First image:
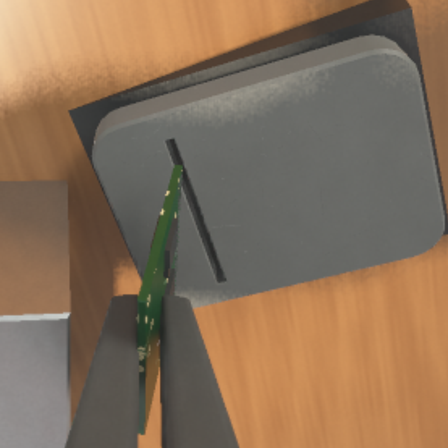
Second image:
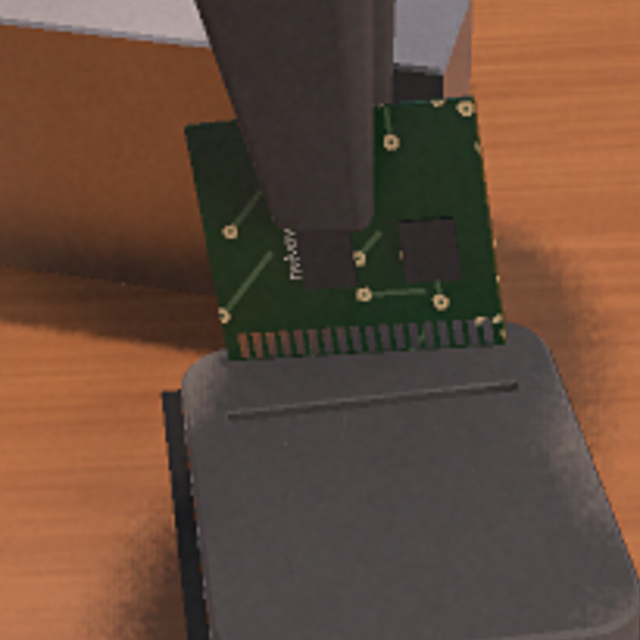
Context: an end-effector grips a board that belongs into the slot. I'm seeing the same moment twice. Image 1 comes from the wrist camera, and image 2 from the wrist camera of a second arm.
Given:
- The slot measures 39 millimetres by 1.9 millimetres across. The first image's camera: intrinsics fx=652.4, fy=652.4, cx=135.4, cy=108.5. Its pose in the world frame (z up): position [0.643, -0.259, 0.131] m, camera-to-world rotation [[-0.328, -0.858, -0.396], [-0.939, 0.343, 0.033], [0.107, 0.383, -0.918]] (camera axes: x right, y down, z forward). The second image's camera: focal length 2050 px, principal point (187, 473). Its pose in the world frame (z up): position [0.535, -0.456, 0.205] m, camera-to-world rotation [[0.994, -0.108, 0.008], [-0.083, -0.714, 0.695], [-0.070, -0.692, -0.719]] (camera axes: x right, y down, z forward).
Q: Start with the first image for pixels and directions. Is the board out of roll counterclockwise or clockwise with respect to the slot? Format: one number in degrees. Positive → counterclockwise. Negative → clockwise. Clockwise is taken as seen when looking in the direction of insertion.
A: -20

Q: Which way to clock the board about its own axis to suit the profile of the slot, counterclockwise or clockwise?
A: counterclockwise

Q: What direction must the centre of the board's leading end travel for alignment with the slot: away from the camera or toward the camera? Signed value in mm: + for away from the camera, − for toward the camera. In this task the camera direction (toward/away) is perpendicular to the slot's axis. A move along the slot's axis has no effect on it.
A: -1.4

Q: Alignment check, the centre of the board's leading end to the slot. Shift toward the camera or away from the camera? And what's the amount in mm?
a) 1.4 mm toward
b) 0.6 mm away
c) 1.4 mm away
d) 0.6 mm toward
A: a

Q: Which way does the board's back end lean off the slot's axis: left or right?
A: left

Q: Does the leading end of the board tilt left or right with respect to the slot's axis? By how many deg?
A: right, 11°

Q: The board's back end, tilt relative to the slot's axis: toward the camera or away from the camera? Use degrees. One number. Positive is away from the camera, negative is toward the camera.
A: +9
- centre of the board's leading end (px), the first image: (175, 234)
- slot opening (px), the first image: (197, 215)
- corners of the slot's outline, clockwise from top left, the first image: (164, 141), (173, 138), (225, 282), (217, 284)
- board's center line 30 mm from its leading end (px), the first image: (145, 357)
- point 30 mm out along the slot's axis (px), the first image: (204, 315)
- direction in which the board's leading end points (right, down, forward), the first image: [0.22, -0.56, 0.80]
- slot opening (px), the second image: (372, 401)
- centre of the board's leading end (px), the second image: (365, 351)
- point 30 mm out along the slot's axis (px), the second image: (365, 205)
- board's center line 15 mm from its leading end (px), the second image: (347, 246)
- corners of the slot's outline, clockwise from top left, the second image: (227, 412), (514, 381), (517, 389), (228, 420)
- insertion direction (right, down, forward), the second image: [0.08, 0.80, 0.60]
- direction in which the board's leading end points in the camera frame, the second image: [0.19, 0.90, 0.40]
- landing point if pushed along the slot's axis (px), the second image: (366, 379)
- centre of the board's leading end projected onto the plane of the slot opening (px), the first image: (174, 221)
